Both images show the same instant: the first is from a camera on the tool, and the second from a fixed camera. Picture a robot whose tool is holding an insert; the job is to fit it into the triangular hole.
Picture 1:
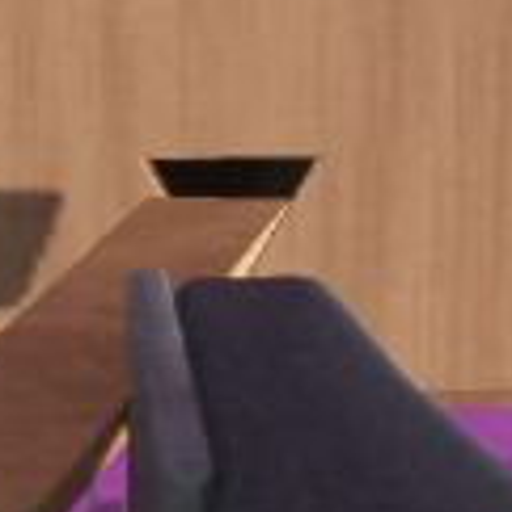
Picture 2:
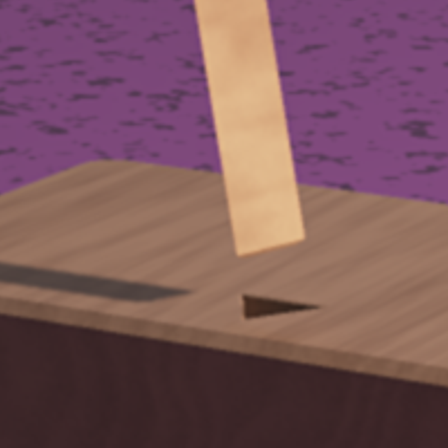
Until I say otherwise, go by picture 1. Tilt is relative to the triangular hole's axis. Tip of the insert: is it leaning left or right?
Right.

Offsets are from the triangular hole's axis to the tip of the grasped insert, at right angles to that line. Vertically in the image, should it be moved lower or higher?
Higher

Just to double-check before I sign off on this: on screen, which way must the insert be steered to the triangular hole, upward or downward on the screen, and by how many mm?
Upward, 1 mm

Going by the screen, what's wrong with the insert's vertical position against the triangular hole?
It's low

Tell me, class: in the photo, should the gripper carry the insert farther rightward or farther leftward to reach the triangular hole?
It should carry it farther rightward.

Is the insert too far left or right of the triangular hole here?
left
